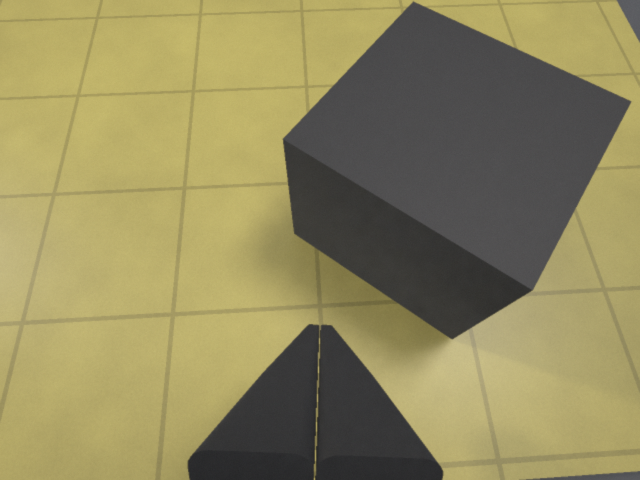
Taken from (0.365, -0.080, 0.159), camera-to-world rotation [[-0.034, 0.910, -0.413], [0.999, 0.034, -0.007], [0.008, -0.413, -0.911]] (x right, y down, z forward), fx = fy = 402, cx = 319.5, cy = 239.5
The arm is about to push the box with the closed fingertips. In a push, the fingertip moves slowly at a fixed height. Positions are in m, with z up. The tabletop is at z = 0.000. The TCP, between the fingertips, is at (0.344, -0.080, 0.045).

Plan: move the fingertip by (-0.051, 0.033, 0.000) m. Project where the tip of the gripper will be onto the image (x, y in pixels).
(425, 188)

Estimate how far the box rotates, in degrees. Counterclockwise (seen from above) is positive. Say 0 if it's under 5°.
0

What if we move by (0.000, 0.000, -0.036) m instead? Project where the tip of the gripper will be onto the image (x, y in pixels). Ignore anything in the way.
(318, 358)

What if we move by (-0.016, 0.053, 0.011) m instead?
(518, 277)

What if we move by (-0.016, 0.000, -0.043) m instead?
(320, 319)
